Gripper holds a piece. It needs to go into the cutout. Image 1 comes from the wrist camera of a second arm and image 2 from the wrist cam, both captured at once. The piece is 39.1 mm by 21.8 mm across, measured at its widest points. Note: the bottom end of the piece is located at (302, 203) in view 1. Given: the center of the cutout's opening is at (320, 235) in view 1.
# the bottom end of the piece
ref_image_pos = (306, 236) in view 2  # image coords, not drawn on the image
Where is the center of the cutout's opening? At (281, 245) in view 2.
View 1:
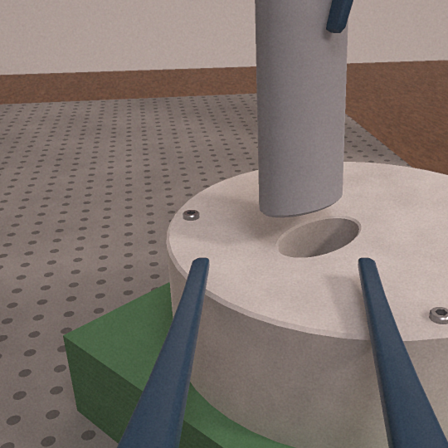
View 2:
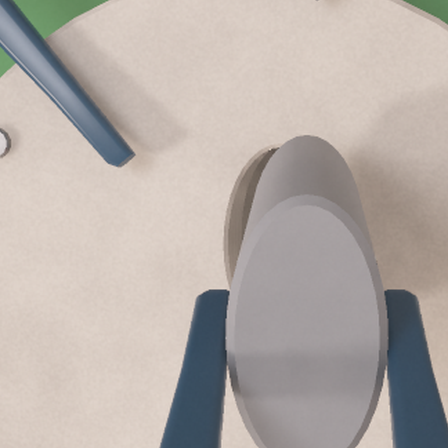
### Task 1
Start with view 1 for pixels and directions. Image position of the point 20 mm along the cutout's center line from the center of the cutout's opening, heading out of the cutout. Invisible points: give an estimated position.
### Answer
(322, 183)
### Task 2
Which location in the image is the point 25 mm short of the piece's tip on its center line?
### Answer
(302, 133)
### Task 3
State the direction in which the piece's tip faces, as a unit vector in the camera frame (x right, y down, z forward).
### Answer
[0.00, 0.93, 0.36]
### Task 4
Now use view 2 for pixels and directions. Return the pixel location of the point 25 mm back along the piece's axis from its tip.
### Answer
(306, 263)
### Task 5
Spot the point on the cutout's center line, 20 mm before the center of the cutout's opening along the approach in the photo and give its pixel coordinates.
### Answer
(271, 259)
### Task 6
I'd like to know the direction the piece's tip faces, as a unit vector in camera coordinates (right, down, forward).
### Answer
[0.00, -0.20, 0.98]
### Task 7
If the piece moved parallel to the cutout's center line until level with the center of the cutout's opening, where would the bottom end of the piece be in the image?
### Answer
(311, 228)
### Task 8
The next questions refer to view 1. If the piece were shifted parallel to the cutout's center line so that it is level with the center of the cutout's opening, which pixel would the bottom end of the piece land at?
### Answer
(301, 233)
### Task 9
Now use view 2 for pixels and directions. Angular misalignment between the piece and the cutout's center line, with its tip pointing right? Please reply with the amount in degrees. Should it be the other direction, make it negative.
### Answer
-4.1
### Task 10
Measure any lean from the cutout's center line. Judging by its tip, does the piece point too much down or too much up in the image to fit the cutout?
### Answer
up
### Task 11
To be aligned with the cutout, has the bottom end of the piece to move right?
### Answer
no
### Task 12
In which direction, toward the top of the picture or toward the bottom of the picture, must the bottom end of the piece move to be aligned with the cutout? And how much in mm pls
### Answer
3.4 mm down
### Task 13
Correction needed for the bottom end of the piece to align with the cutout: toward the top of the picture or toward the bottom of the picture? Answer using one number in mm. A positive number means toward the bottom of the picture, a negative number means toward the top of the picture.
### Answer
3.4
